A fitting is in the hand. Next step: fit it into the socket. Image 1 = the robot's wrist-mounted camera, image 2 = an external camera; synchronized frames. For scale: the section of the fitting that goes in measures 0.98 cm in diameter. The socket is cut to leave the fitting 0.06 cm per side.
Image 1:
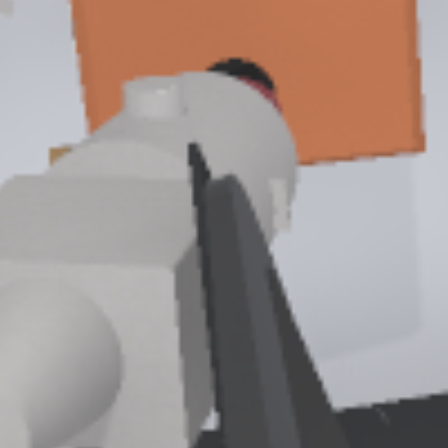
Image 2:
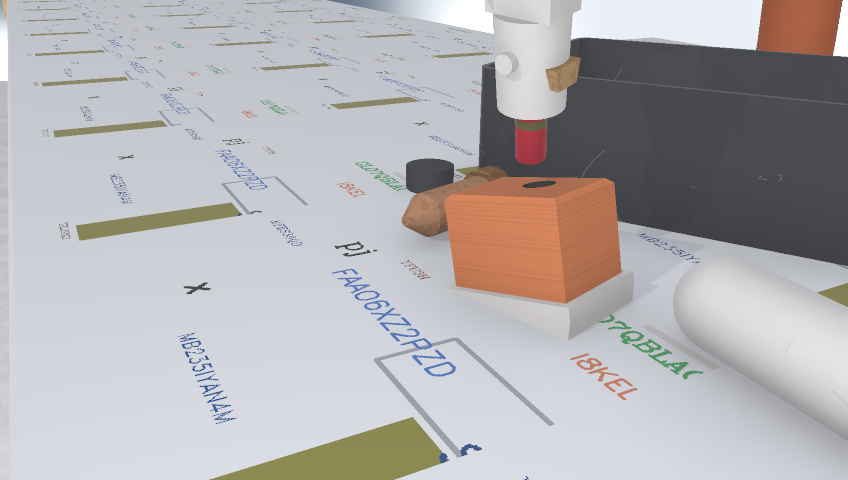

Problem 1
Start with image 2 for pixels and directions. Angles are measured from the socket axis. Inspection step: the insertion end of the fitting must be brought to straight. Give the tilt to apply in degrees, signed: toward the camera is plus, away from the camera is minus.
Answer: 21.0°
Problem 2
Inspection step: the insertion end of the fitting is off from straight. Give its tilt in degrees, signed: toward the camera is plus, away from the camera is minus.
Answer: -21.0°
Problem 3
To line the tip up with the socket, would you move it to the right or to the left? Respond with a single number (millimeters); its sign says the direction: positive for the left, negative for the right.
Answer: -1.8
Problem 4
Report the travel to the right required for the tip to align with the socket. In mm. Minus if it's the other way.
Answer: 1.8
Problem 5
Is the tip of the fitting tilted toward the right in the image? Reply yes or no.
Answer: no
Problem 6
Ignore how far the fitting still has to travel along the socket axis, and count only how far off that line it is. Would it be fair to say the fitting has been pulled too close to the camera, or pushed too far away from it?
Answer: pulled
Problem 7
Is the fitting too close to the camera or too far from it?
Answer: Too close
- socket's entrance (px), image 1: (234, 96)
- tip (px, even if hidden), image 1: (245, 115)
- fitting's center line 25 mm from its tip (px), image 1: (192, 180)
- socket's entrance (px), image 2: (539, 184)
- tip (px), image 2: (530, 157)
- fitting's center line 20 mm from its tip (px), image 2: (531, 100)
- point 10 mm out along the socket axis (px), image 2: (536, 153)
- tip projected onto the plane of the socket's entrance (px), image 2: (533, 185)
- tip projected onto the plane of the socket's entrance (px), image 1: (238, 82)
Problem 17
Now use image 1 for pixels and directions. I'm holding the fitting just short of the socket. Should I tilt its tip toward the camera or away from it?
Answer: Toward the camera.
